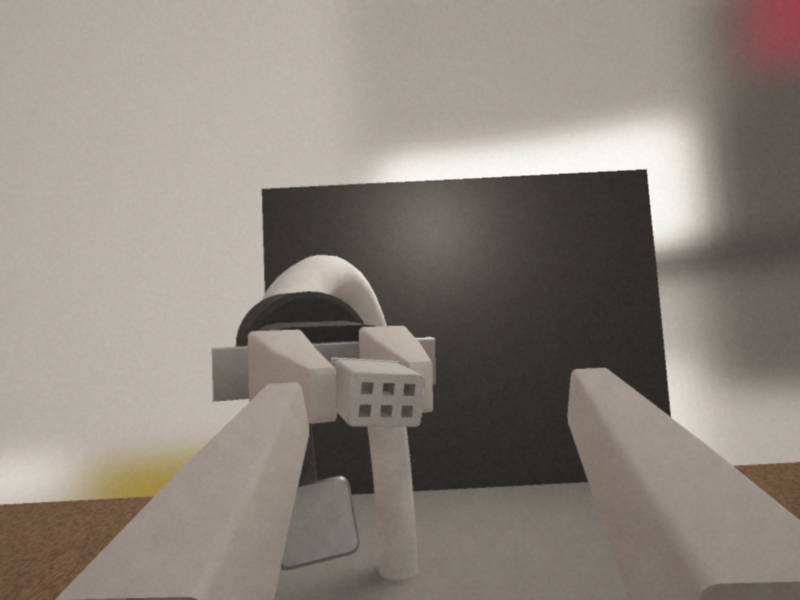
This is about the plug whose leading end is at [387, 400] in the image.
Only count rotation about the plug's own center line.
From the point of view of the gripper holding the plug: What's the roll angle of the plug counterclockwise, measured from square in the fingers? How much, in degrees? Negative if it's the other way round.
6.3
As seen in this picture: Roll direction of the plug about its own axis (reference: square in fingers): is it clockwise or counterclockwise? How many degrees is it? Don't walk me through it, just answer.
Clockwise, 6.3°
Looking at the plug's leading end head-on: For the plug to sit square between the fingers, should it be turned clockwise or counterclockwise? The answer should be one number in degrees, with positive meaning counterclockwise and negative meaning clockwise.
6.3
